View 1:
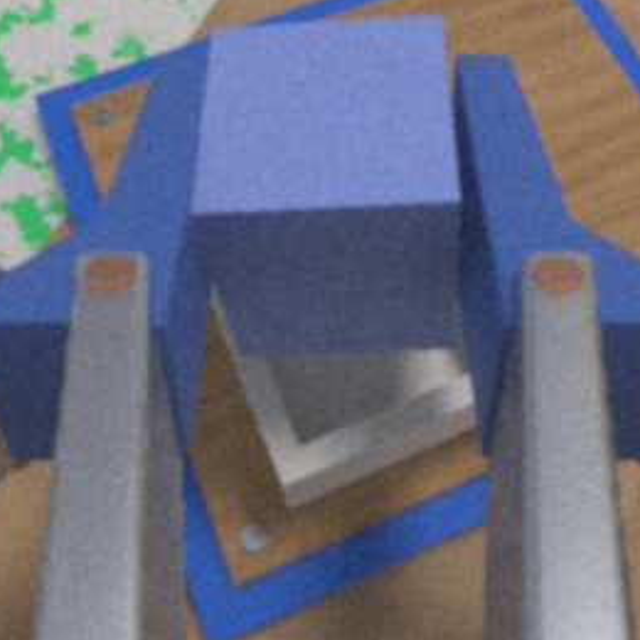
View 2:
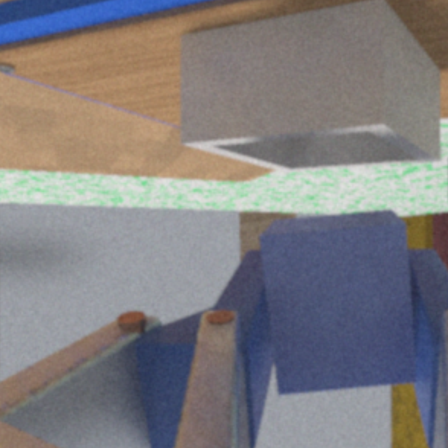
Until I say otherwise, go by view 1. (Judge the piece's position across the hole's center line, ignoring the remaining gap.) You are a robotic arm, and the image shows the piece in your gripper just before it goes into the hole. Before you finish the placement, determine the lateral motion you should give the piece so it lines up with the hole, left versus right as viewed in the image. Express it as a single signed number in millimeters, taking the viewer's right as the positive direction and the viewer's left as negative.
+2.1 mm
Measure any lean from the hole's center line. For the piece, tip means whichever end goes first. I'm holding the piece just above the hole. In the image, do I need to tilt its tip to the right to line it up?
No
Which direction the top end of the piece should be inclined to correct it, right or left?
It should be inclined to the right.
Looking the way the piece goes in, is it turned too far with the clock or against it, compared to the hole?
With it
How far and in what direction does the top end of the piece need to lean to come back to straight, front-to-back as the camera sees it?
10° toward the camera
